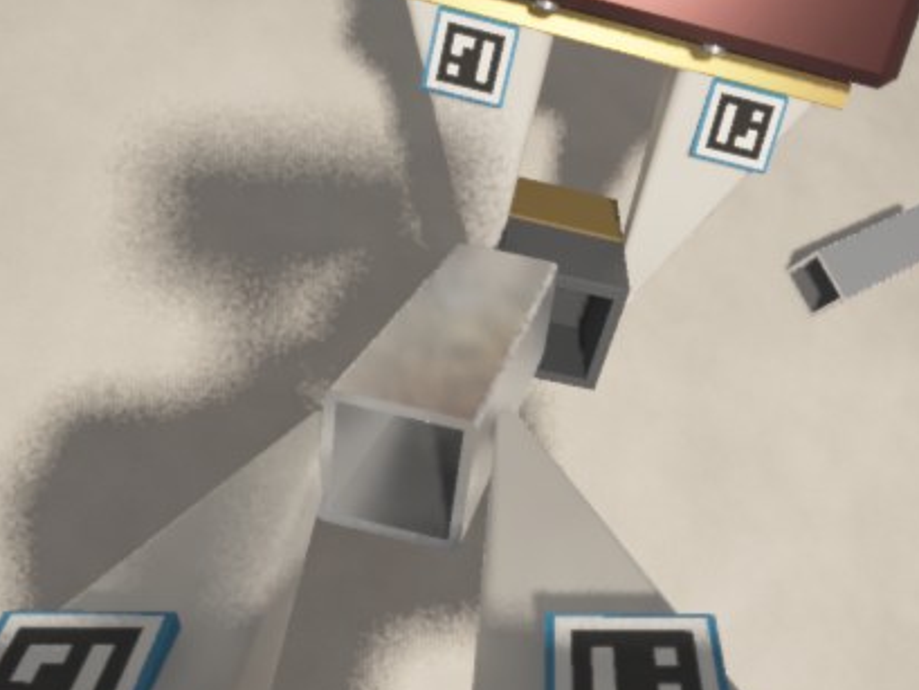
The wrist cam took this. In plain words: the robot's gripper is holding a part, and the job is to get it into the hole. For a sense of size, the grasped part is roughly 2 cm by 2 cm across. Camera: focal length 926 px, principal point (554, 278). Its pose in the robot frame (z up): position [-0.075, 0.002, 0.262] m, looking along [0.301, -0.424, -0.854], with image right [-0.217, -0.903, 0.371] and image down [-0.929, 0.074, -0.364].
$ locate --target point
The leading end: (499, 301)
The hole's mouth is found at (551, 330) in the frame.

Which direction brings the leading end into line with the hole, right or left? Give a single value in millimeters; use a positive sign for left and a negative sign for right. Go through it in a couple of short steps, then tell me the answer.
Leading end at (499, 301), hole at (551, 330)
Gap along the axis ≈ 13.3 mm
Pushed straight in, it lands at (502, 266)
Its miss has a component of 50.5 px left
Scale that way ≈ 4.81 px/mm
Offset = 50.5 / 4.81 = 10.5 mm
So: -10.5
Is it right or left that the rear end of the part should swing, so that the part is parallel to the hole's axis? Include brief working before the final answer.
Leading end at (499, 301)
50 mm back along its center line: (421, 426)
If it were straight, that would be at (484, 484)
The difference has a component of 62.8 px left
At about 7.01 px/mm, that's 62.8 / 7.01 = 9.0 mm
Its rear end leans asin(9.0 / 50) = 10° that way, so its leading end points right
So: Right
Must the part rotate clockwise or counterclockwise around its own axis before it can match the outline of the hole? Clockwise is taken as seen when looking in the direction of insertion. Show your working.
Across its leading end, its midline runs from (449, 290) to (550, 312)
Matched to the hole, that would run from (450, 285) to (549, 317)
So it's rolled about 6° counterclockwise
So: Clockwise
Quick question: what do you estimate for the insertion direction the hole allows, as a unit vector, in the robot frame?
[0.73, -0.40, -0.55]
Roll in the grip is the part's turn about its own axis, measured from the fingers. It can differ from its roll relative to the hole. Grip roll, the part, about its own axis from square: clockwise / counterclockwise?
Clockwise
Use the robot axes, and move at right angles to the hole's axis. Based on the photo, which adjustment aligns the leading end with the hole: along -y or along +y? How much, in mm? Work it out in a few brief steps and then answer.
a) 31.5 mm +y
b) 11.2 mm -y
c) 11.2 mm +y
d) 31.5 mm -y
Move right ≈ 10.5 mm, along [-0.24, -0.91, 0.33]
Move farther from the camera ≈ 15.1 mm, along [-0.63, -0.11, -0.77]
y: 10.5 × -0.91 + 15.1 × -0.11 = -11.2 mm
So: b
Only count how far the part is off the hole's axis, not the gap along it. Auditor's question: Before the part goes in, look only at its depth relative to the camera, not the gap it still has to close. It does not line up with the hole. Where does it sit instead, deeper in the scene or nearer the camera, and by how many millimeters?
Nearer the camera, 15.1 mm
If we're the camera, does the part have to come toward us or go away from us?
away from us
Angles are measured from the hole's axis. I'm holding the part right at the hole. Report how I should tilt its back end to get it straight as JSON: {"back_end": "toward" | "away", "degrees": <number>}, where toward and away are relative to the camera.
{"back_end": "away", "degrees": 11}
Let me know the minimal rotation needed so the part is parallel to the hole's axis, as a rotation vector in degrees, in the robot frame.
[4, -8, 11]
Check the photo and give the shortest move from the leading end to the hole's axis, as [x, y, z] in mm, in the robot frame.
[-12.2, -11.2, -8.1]
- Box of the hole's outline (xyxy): [490, 277, 613, 379]
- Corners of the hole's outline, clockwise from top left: (513, 277), (613, 299), (585, 379), (490, 359)
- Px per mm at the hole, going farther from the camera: 3.9
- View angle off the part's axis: 25°
